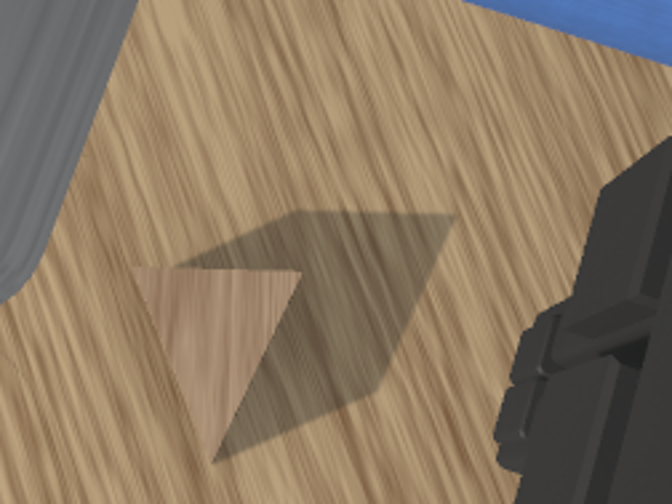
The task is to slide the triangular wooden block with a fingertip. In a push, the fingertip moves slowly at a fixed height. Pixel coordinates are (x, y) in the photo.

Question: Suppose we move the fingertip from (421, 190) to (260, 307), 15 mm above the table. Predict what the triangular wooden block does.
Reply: It slides along with almost no turn.
